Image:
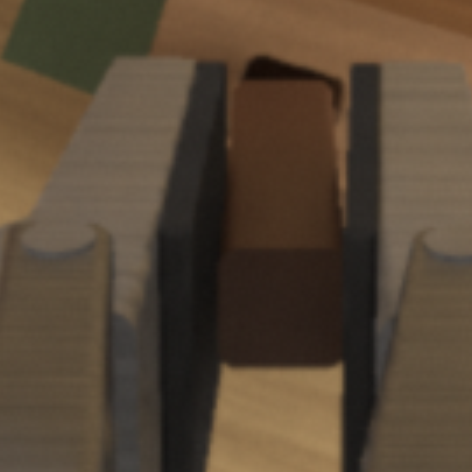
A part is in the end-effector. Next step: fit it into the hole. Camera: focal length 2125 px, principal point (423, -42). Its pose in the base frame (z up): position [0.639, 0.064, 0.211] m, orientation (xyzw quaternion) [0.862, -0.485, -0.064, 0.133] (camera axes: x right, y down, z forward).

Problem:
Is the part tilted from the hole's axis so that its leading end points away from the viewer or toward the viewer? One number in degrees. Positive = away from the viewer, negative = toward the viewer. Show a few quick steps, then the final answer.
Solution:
If it were straight, the part would be seen about 22° from end-on
It's seen about 16° from end-on
Its tail end leans 22 - 16 = 6° toward the viewer, so its leading end points away from the viewer
=> 6

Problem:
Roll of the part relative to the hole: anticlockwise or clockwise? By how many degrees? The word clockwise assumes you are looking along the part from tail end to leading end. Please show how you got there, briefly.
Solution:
Across its leading end, its midline runs from (232, 127) to (331, 127)
Matched to the hole, that would run from (235, 113) to (329, 141)
So it's rolled about 17° anticlockwise
=> anticlockwise, 17°

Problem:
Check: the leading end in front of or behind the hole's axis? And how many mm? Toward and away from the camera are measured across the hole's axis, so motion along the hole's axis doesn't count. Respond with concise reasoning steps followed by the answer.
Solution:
Leading end at (282, 127), hole at (283, 112)
Gap along the axis ≈ 4.2 mm
Pushed straight in, it lands at (284, 111)
Its miss has a component of 0.9 px toward the viewer
Scale that way ≈ 9.85 px/mm
Offset = 0.9 / 9.85 = 0.1 mm
=> in front, 0.1 mm

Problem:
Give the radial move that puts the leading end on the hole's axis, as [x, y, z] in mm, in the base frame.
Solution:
[-0.1, 0.0, 0.0]

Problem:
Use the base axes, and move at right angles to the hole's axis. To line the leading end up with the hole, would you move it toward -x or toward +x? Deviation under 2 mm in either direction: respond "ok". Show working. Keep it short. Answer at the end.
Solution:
Move to the right ≈ 0.0 mm, along [0.40, -0.91, 0.00]
Move away from the viewer ≈ 0.1 mm, along [-0.91, -0.40, 0.00]
x: 0.0 × 0.4 + 0.1 × -0.91 = -0.1 mm
=> ok

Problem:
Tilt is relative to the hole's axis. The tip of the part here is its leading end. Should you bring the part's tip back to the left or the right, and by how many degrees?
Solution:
The right, 2°

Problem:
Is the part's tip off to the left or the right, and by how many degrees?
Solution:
The left, 2°

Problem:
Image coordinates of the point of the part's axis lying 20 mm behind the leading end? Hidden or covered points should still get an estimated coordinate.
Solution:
(282, 195)

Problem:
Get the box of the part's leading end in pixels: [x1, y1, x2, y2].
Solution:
[232, 79, 331, 175]

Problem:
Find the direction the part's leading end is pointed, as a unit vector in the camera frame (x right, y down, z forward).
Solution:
[-0.07, -0.20, 0.98]

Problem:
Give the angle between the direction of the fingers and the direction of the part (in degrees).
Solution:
6°

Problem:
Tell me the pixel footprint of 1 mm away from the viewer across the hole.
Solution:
9.9

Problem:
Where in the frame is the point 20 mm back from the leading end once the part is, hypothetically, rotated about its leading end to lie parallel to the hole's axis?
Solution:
(271, 215)

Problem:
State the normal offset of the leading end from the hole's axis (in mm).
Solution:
0.1 mm
